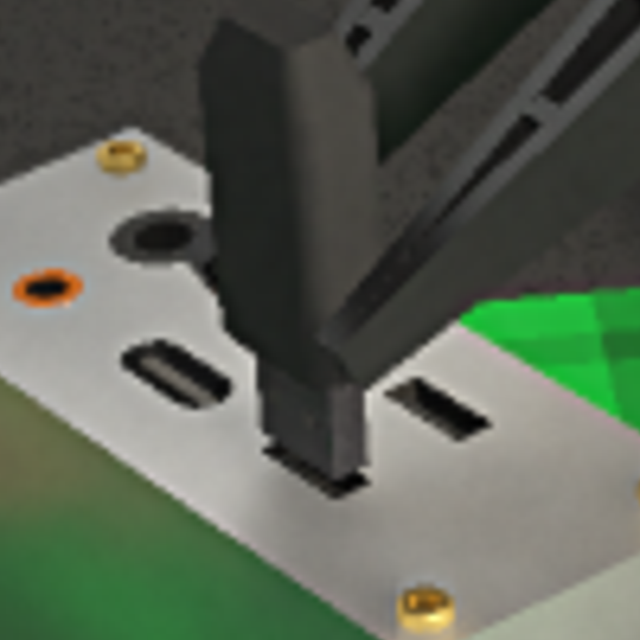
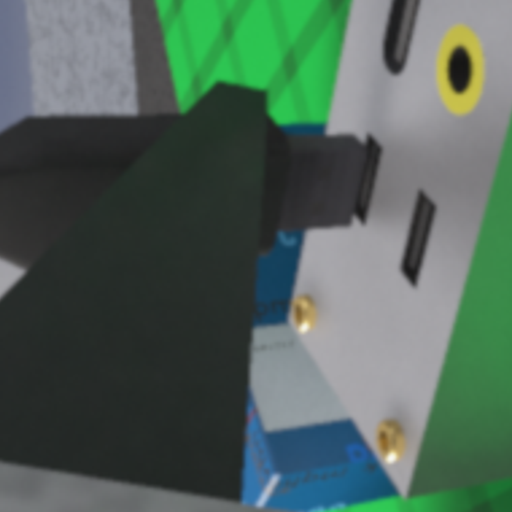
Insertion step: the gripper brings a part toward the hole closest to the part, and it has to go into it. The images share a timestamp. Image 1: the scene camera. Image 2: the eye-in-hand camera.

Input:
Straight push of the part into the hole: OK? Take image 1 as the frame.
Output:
Yes. It's lined up and straight, so push it straight in.
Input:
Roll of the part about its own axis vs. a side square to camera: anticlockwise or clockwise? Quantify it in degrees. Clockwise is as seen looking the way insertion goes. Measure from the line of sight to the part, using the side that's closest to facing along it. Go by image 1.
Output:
Anticlockwise, 35°
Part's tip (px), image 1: (315, 449)
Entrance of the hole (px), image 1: (315, 465)
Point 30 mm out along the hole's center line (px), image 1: (294, 201)
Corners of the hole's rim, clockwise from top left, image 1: (258, 449), (297, 431), (373, 482), (335, 500)
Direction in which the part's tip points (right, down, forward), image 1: [0.13, 0.86, 0.50]
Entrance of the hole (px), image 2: (366, 179)
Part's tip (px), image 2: (353, 180)
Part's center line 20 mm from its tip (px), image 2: (209, 187)
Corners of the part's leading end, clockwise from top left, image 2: (355, 132), (369, 148), (352, 227), (338, 210)
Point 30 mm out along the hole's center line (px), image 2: (145, 190)
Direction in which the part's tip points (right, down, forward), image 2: [0.86, -0.05, 0.51]
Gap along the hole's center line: 1.9 mm
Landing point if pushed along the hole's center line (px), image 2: (366, 180)
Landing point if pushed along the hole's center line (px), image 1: (316, 465)
